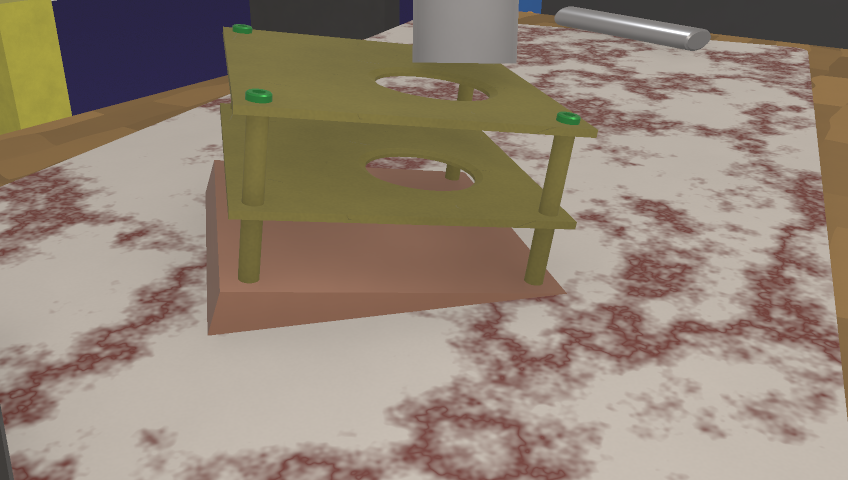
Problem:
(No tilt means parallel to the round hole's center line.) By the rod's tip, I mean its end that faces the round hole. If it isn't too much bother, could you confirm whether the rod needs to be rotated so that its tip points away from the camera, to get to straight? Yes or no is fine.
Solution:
Yes
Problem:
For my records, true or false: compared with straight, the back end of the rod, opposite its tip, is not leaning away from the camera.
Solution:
False
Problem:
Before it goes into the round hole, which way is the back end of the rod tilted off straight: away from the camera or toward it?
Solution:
The back end is tilted 11° away from the camera.
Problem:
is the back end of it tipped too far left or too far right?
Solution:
left
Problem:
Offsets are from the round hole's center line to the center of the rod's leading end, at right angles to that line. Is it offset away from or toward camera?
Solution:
Away
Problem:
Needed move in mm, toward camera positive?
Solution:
16 mm
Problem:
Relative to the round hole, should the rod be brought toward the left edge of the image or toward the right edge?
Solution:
It should be brought toward the left edge.
